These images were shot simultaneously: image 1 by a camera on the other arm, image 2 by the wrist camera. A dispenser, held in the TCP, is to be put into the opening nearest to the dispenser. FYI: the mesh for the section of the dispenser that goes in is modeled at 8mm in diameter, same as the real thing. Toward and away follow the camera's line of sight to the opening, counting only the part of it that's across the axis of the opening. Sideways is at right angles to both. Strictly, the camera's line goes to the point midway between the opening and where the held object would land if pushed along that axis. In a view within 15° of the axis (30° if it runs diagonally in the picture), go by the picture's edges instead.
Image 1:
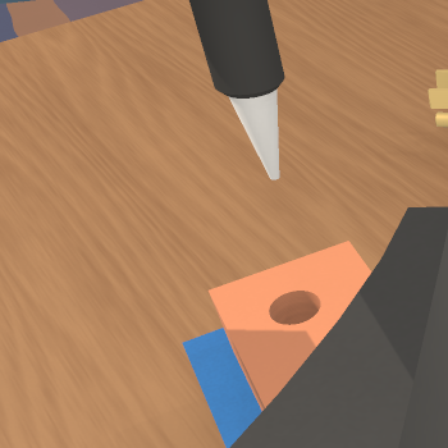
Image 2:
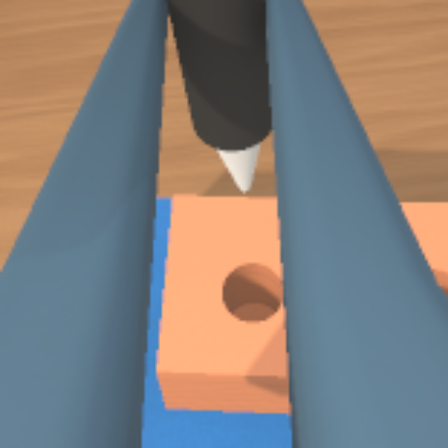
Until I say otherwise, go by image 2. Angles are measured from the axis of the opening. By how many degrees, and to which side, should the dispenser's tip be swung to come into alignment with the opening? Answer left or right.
3 degrees, left
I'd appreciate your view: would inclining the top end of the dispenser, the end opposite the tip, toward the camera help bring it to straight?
Yes
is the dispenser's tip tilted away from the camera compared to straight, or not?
no
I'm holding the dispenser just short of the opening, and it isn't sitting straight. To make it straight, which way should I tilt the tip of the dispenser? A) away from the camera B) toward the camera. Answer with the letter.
A
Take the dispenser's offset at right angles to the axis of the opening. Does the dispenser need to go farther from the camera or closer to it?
Closer to the camera, by 3.5 mm.
